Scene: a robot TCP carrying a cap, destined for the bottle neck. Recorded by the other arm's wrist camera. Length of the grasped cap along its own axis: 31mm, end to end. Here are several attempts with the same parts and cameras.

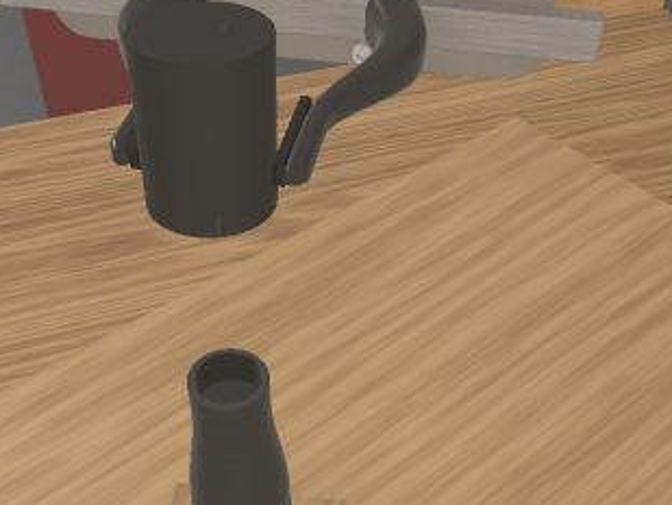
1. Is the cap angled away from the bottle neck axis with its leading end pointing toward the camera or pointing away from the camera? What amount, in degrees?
toward, 5 degrees
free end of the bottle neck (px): [228, 377]
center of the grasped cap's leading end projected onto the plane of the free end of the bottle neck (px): [230, 365]
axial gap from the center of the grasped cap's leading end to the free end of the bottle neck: 44 mm

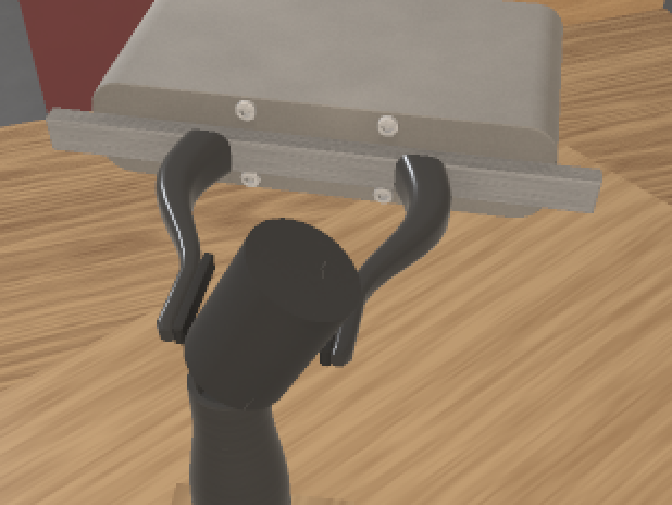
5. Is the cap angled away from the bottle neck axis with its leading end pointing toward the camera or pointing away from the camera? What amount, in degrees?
away, 9 degrees
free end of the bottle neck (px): [228, 377]
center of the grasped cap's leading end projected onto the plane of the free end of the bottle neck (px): [239, 384]
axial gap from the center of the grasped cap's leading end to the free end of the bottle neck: 7 mm

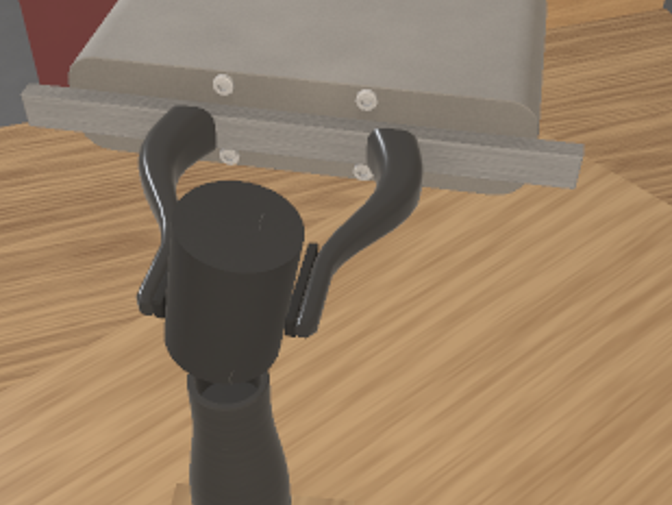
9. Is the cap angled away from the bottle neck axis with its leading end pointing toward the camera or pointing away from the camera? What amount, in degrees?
away, 5 degrees
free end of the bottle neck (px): [228, 377]
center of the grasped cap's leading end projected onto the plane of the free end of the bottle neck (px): [227, 379]
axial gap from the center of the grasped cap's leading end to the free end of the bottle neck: 13 mm

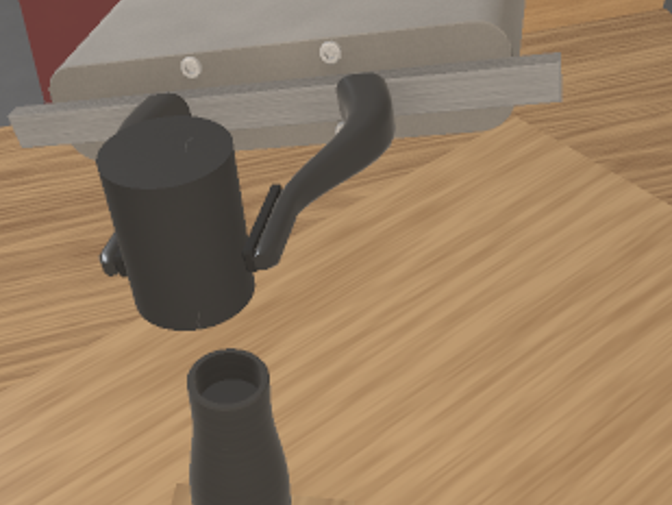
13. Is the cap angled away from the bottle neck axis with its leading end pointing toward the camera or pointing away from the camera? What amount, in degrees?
toward, 5 degrees
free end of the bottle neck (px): [228, 377]
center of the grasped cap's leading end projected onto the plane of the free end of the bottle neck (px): [206, 372]
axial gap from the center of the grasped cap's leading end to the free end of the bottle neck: 24 mm

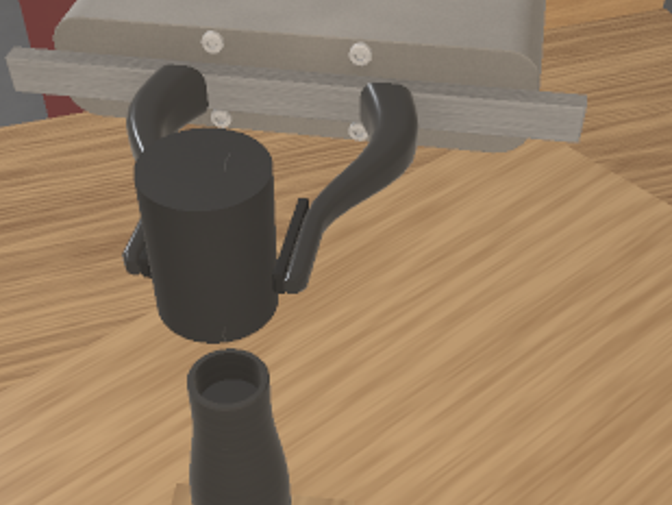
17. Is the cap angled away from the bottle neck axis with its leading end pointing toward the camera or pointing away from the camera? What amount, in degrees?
0 degrees
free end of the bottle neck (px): [228, 377]
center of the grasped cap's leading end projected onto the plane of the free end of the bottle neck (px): [226, 377]
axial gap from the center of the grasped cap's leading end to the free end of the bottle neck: 23 mm

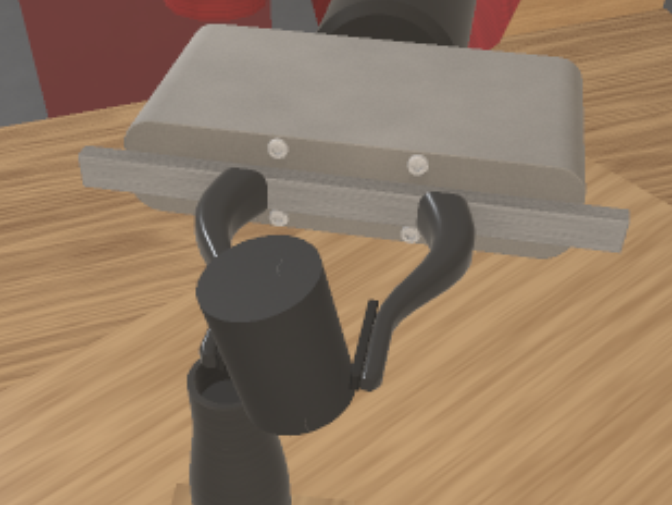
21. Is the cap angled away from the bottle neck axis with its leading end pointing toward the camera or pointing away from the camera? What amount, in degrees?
toward, 4 degrees
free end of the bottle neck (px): [228, 377]
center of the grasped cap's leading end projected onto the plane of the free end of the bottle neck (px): [300, 405]
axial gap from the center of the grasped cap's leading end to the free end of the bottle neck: 4 mm

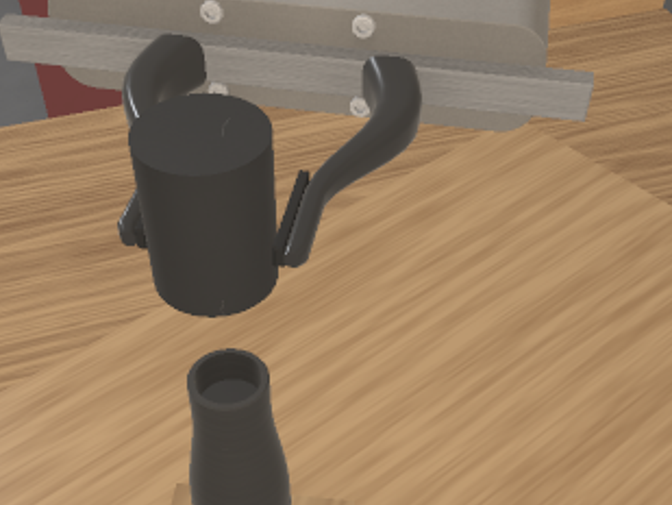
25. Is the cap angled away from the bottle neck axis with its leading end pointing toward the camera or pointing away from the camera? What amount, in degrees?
0 degrees
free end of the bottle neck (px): [228, 377]
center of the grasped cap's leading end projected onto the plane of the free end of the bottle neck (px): [228, 377]
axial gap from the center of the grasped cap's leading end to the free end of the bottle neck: 30 mm

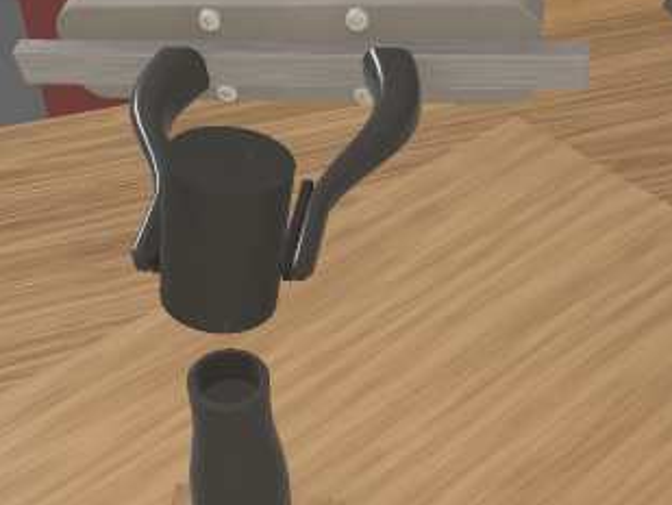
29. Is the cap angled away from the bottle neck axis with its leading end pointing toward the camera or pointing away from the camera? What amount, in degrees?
toward, 5 degrees
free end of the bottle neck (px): [228, 377]
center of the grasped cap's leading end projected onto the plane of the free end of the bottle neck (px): [226, 362]
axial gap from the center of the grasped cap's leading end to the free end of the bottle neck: 19 mm
